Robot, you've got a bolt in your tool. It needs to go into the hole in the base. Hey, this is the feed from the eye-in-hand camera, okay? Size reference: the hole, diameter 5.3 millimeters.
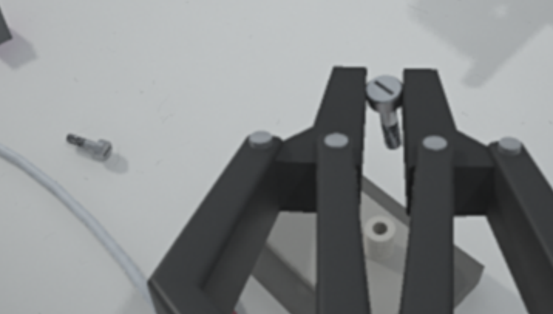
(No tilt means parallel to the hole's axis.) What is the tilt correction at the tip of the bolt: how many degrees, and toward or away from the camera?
5° toward the camera
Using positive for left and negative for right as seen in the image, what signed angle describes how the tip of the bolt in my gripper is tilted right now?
-8°
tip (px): (393, 143)
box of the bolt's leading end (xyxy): [384, 136, 401, 150]
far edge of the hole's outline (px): (380, 221)
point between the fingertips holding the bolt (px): (384, 89)
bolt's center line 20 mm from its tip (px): (385, 98)
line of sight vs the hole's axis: 32°
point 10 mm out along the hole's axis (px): (380, 212)
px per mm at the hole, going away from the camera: 2.5
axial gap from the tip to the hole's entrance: 45 mm
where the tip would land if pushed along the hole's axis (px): (387, 228)
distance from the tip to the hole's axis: 3 mm
